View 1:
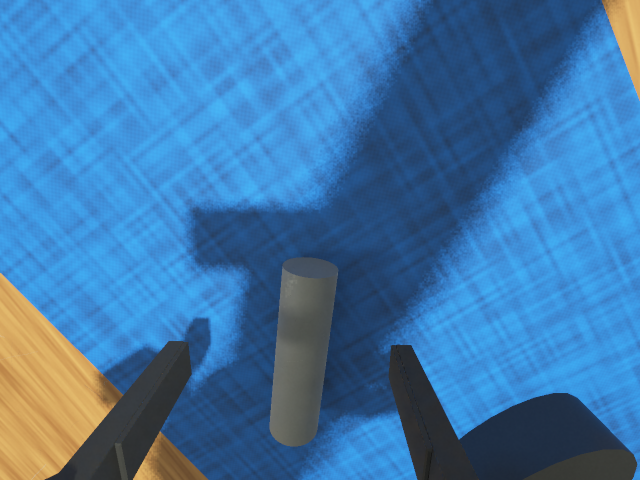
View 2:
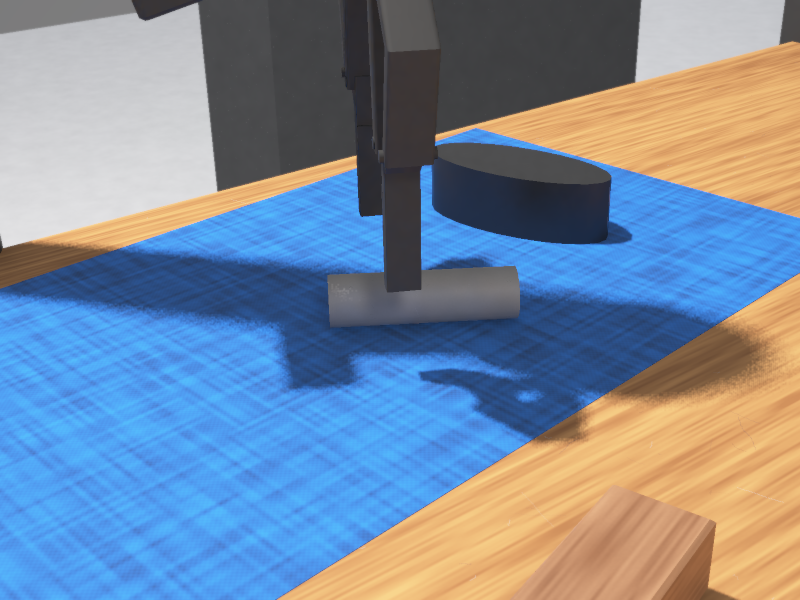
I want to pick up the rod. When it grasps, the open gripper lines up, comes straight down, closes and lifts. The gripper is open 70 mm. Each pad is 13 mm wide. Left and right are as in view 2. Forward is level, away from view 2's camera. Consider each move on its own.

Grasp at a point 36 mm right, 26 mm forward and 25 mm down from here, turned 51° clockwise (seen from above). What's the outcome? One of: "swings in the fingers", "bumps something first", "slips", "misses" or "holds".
bumps something first

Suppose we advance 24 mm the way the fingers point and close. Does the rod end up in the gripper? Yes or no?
Yes

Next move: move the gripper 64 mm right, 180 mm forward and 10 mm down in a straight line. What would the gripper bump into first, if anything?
The oval block

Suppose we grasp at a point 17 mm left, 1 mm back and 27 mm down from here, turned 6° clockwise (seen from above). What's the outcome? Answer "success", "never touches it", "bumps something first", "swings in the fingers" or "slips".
success

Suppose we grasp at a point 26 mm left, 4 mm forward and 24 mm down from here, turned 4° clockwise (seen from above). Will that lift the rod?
Yes

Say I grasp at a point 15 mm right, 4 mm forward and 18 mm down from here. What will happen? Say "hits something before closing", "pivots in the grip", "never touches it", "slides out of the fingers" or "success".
slides out of the fingers

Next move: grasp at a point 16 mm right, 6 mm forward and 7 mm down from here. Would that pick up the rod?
No.

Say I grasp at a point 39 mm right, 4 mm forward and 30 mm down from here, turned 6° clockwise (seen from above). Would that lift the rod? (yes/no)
yes

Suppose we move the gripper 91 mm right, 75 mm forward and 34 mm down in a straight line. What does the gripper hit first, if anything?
The rod

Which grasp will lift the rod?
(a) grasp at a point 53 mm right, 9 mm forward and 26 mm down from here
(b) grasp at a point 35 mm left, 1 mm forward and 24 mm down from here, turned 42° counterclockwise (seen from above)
(a)

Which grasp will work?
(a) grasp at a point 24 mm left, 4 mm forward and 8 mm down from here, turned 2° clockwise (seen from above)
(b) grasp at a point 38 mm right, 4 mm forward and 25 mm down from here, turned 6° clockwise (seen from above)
(b)
